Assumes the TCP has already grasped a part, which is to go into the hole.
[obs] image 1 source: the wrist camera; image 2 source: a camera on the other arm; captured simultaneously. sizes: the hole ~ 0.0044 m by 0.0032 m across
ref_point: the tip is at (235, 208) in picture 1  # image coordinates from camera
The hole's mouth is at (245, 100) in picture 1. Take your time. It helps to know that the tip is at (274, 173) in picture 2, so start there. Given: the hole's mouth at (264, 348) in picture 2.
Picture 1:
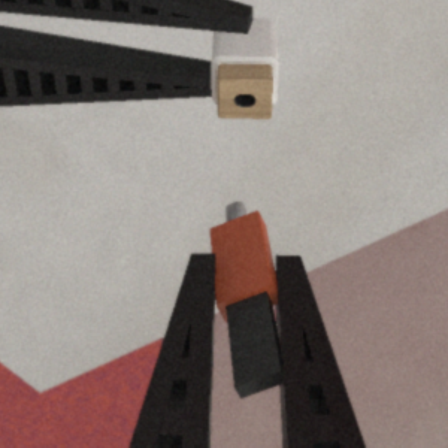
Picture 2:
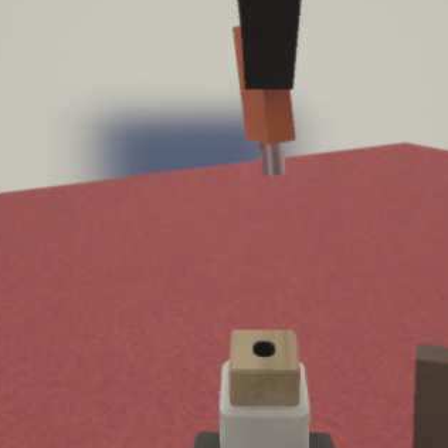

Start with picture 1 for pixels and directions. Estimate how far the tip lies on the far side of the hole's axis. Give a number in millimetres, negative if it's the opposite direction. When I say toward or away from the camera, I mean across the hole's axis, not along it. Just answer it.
1.3
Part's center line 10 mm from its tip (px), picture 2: (265, 104)
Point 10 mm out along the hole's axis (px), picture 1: (245, 131)
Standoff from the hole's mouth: 29.2 mm

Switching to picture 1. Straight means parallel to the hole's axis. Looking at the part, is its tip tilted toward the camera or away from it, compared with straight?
away

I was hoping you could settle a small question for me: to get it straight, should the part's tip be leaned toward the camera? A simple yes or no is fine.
Yes

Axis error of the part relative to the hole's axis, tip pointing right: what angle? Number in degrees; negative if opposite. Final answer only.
-6
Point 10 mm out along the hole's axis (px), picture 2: (264, 290)
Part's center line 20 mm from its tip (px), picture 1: (247, 296)

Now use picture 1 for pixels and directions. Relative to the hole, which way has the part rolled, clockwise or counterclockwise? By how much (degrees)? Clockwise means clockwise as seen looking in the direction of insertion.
22° counterclockwise

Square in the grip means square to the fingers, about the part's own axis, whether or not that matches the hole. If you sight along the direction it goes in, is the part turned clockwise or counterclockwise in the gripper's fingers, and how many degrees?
Counterclockwise, 23 degrees

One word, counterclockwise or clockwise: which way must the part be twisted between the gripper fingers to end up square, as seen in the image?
clockwise
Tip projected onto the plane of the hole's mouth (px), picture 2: (272, 355)
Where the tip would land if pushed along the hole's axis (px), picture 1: (235, 105)

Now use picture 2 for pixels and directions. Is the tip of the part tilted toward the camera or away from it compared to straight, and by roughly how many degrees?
Toward the camera, 6°

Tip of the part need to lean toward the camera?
No
